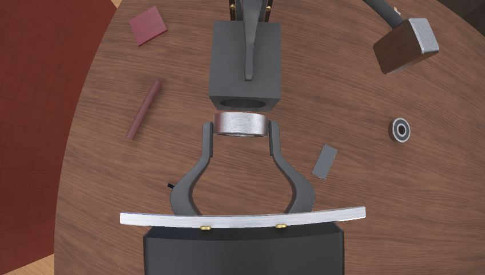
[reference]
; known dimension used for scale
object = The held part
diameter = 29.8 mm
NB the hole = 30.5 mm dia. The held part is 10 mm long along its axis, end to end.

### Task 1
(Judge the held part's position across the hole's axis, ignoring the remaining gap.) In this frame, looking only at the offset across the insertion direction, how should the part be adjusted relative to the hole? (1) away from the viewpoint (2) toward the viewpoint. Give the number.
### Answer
1
